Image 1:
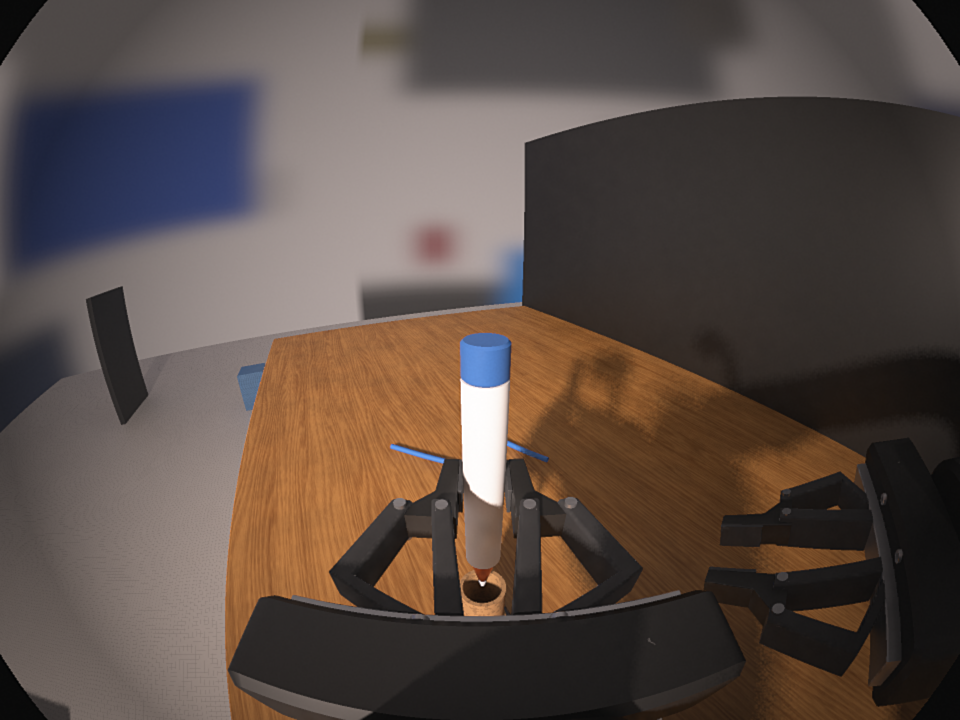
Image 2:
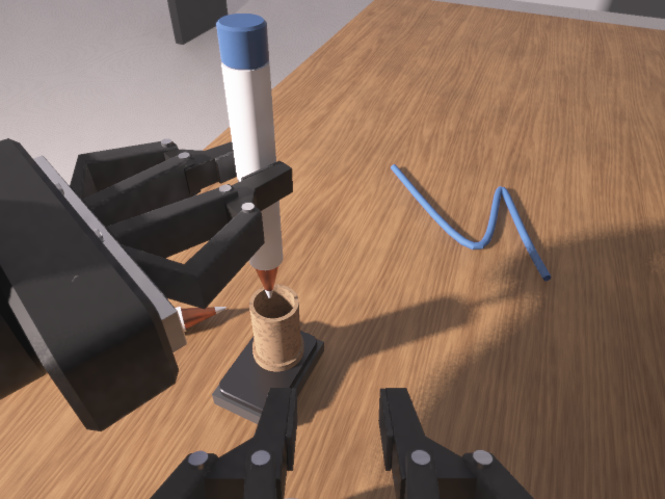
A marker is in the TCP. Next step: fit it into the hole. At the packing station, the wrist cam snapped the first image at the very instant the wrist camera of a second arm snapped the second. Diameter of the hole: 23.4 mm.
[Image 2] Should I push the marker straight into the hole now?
Yes. It's lined up and straight, so guide it straight in.
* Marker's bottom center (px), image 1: (482, 584)
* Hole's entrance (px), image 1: (482, 587)
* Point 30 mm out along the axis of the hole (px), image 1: (482, 559)
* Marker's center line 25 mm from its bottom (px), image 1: (483, 560)
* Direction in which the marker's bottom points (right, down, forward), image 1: [0.00, 0.93, 0.36]
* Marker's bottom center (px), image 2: (269, 296)
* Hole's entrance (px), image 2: (274, 302)
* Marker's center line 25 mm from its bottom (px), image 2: (266, 264)
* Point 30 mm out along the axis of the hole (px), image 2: (270, 264)
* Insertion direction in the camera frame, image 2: [-0.02, 0.73, 0.68]
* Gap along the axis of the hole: 6.7 mm
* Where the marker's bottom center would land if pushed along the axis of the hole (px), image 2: (270, 304)
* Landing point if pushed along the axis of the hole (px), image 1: (482, 590)
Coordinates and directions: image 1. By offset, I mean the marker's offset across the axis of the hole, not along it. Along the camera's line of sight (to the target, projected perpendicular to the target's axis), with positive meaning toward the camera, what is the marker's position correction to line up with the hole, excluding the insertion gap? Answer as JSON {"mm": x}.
{"mm": -2.5}
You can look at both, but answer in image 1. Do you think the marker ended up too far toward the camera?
Yes
